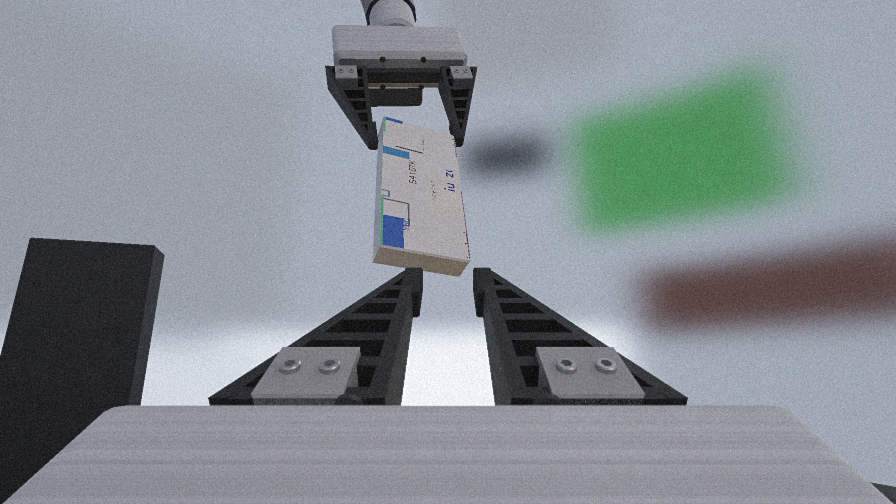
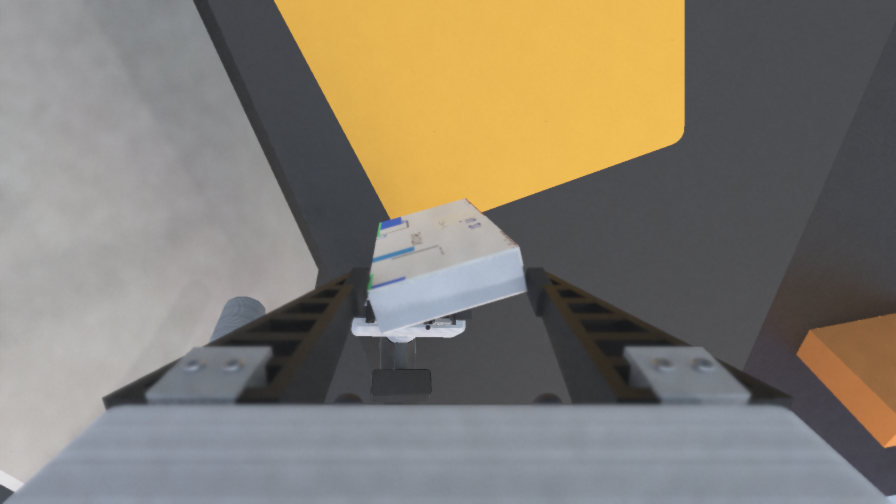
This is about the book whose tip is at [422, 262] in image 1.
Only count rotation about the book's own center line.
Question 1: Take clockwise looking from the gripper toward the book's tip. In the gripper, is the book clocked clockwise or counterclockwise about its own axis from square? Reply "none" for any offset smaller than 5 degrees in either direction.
Counterclockwise
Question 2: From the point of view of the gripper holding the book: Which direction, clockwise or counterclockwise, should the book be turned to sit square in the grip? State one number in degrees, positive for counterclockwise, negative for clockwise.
-15
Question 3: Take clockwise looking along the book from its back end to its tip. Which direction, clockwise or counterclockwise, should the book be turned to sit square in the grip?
Clockwise
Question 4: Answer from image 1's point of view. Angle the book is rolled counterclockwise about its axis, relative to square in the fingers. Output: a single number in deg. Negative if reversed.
-15
